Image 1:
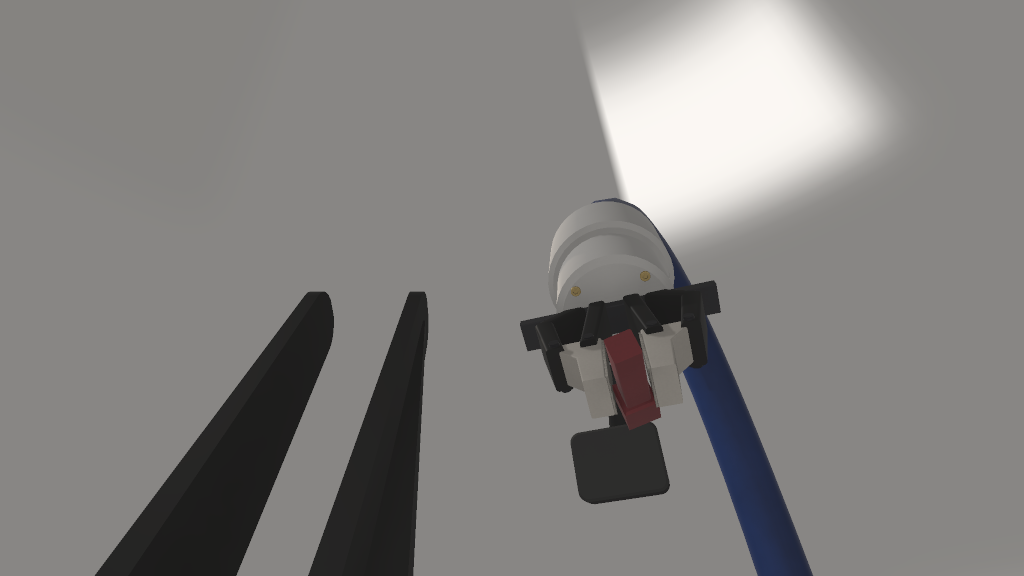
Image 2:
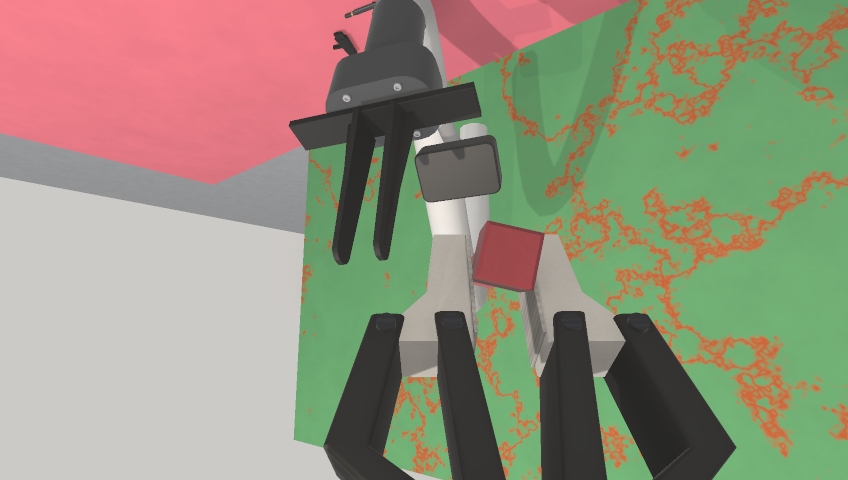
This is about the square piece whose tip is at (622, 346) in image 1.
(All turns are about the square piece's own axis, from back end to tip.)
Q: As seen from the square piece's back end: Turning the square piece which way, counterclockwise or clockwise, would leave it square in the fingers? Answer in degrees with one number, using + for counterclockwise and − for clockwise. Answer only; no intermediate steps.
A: 13
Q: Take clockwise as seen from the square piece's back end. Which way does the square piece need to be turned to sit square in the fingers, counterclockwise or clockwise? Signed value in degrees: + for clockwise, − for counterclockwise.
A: -13
